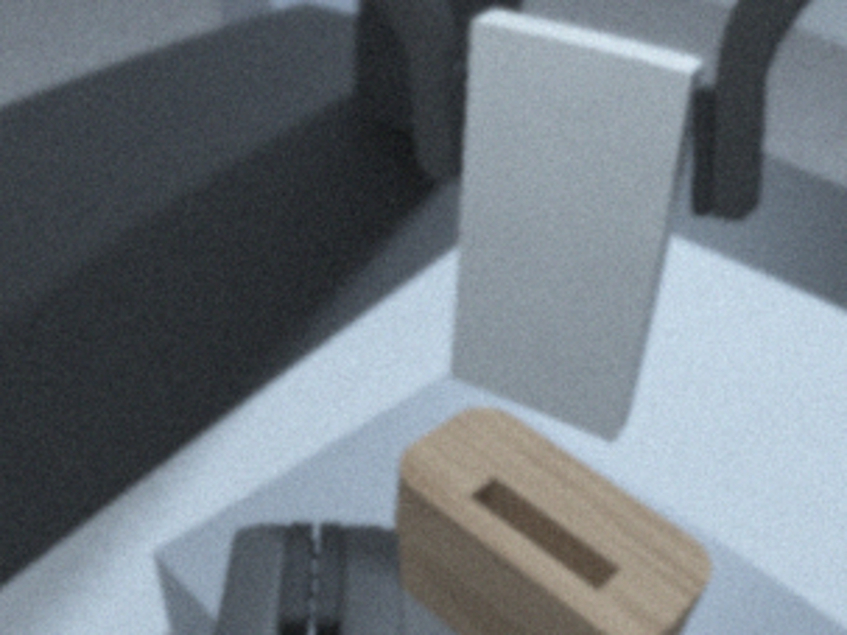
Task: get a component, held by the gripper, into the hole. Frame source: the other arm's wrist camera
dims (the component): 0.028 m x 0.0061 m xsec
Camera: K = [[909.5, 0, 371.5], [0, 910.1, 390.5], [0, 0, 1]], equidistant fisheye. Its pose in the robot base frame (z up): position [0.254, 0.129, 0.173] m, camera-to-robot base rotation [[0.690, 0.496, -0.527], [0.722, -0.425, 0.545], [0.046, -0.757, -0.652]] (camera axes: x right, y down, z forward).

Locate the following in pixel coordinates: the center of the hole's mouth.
(544, 531)
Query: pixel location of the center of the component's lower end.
(537, 399)
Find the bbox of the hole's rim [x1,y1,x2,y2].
[469, 477, 621, 590]
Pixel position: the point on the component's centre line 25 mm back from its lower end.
(558, 260)
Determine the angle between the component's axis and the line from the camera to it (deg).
50.0
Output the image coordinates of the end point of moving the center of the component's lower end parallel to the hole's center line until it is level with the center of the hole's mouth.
(512, 511)
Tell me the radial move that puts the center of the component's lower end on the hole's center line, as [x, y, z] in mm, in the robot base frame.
[6.7, 0.5, 0.0]
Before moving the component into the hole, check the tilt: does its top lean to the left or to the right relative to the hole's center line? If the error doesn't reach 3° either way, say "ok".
ok
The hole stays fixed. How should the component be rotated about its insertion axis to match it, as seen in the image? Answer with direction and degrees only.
clockwise 13.1 degrees
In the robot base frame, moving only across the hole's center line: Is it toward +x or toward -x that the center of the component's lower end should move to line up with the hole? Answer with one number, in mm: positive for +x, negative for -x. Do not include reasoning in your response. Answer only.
+7
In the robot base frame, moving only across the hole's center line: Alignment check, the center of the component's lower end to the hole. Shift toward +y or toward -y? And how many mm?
0 mm
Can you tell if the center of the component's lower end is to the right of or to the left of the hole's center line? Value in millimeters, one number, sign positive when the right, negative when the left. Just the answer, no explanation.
-6
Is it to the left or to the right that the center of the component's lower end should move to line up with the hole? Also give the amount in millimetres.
6 mm right
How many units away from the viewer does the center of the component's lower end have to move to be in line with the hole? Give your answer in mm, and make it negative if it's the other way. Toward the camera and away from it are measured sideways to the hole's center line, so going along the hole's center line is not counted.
-3
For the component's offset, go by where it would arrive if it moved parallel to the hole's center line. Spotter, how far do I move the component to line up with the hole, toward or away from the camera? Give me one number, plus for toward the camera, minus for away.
+3 mm
